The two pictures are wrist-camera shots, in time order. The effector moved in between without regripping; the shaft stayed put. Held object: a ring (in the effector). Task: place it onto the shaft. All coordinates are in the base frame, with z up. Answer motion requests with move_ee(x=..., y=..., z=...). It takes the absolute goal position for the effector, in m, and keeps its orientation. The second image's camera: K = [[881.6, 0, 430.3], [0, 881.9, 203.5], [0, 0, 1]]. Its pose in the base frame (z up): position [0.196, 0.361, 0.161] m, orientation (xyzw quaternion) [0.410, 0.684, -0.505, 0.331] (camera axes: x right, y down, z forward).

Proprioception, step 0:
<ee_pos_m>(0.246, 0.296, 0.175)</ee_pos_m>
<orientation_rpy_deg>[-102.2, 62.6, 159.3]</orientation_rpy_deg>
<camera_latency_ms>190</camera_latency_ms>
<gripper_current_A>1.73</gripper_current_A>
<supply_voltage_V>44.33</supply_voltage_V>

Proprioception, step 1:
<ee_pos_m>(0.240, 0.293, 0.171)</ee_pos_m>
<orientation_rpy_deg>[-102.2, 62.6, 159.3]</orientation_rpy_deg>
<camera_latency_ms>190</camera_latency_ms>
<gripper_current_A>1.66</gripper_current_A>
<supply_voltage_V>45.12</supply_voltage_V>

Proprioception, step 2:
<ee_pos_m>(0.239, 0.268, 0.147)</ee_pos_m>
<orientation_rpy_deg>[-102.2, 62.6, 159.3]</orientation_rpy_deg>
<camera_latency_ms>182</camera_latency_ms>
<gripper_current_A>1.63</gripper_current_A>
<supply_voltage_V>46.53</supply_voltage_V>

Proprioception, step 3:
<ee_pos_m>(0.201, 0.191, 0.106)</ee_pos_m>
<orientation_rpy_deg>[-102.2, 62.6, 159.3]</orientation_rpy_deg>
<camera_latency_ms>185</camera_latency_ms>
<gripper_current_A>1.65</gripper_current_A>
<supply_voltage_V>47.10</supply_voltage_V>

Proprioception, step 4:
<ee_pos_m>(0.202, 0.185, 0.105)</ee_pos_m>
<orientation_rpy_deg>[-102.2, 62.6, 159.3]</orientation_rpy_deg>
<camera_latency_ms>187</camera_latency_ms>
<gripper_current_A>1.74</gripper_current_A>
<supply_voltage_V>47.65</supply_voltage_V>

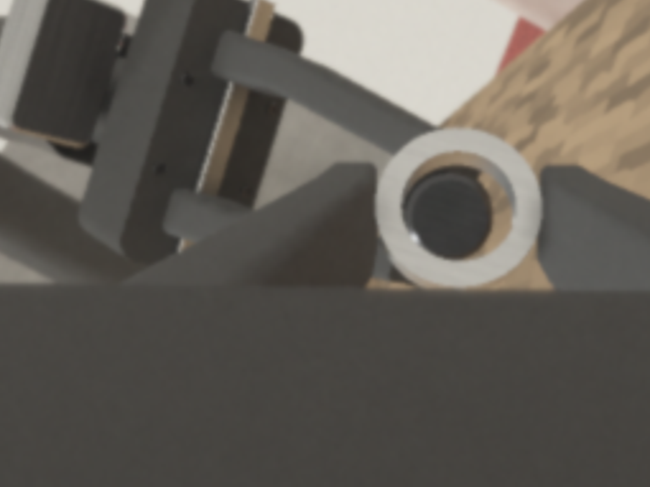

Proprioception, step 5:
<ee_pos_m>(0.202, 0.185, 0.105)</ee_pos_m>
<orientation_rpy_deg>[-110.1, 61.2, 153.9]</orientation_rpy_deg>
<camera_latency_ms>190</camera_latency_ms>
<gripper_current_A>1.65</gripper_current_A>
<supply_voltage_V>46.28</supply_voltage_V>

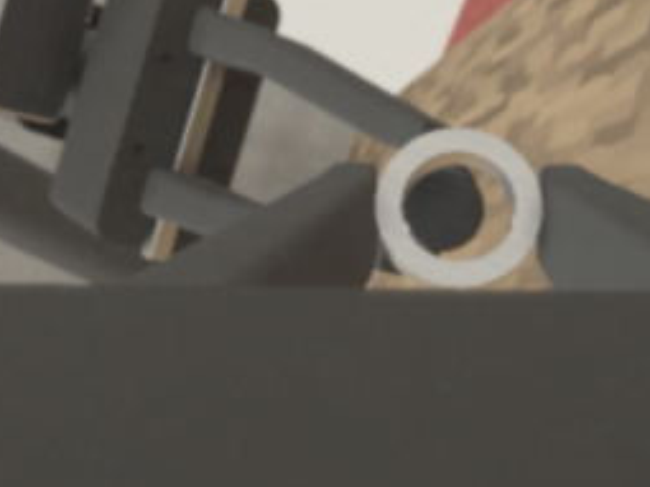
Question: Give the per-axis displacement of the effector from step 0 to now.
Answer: (-0.044, -0.111, -0.070)
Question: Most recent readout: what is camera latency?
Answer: 190 ms
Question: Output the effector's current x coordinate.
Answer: 0.202
